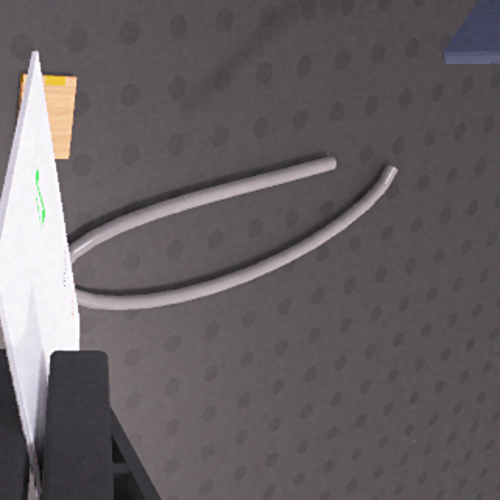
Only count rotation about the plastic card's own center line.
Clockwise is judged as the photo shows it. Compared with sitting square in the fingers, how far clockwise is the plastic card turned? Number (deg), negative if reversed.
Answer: -9
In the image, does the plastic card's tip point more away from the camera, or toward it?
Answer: away
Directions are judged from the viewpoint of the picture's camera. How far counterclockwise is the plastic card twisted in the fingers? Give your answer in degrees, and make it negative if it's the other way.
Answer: +9
